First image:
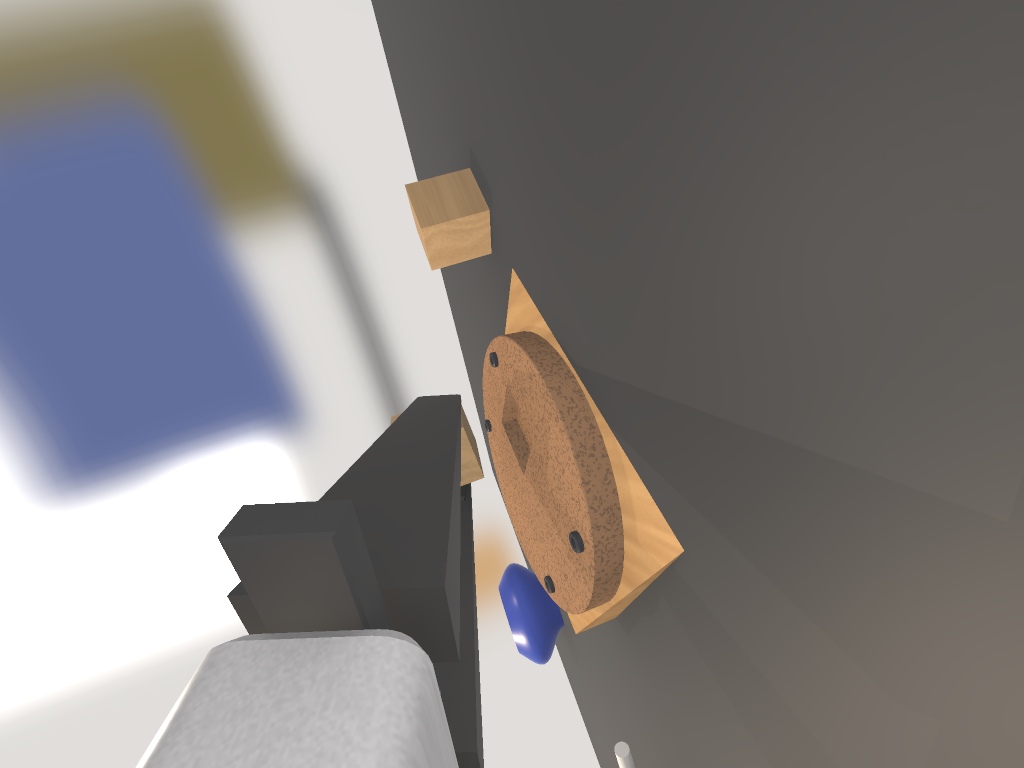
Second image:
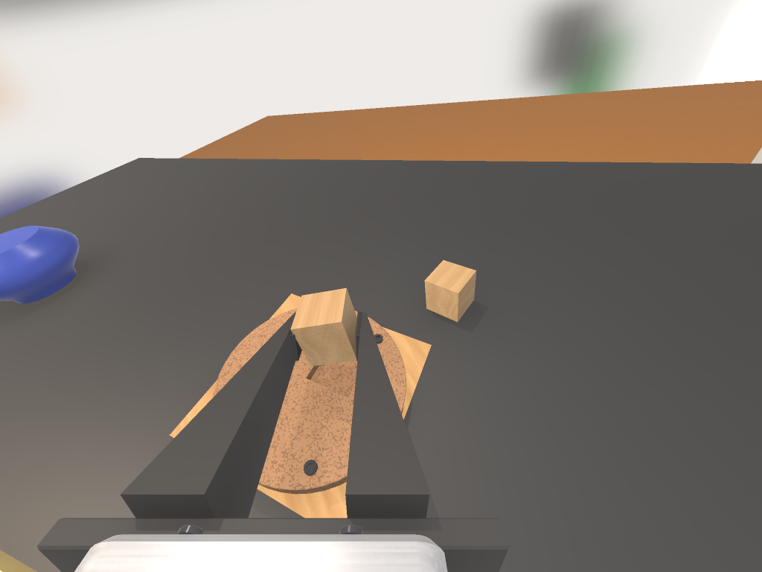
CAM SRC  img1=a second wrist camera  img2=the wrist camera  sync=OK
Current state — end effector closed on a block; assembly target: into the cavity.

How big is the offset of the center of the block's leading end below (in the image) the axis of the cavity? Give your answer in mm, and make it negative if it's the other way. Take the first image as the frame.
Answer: -2.4

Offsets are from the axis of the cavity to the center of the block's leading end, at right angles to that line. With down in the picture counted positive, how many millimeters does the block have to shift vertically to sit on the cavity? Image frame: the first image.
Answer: 2.4 mm

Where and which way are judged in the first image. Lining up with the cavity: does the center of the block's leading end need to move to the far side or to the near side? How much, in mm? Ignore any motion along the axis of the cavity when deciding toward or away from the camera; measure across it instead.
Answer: 3.1 mm to the near side

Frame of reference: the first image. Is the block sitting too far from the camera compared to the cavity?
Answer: Yes

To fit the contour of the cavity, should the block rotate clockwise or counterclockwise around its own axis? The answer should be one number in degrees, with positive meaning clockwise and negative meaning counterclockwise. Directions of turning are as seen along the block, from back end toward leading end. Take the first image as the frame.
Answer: 24.2

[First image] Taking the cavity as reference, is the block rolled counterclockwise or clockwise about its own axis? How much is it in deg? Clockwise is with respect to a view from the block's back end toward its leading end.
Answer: 24.2° counterclockwise

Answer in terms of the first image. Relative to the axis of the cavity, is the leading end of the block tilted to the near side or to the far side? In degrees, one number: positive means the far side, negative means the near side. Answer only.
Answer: -14.6

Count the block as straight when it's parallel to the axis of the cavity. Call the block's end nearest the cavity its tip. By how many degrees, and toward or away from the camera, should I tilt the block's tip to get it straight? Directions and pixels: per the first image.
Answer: 14.6 degrees, away from the camera.
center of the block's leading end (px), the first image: (470, 434)
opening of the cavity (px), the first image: (515, 430)
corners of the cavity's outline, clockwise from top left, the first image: (506, 382), (532, 439), (523, 475), (501, 422)
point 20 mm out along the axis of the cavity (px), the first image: (463, 443)
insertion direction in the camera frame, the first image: [0.94, -0.21, 0.27]
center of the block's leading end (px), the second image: (336, 344)
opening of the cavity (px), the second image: (338, 367)
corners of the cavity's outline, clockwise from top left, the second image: (330, 340), (369, 356), (348, 397), (305, 378)
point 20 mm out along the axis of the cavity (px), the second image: (334, 347)
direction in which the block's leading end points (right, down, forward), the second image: [0.22, 0.77, 0.60]
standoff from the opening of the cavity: 16.3 mm
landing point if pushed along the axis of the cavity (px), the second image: (339, 360)
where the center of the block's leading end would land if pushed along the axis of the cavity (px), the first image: (511, 424)
